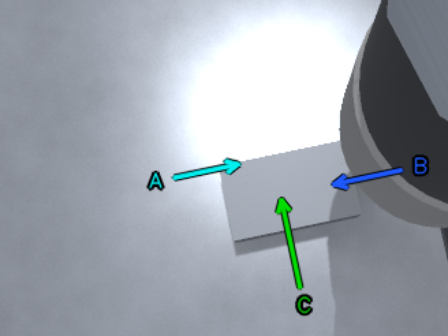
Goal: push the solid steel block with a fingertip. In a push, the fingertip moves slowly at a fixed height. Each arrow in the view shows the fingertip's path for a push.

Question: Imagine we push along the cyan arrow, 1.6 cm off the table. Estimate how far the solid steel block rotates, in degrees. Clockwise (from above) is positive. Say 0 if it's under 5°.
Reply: 8
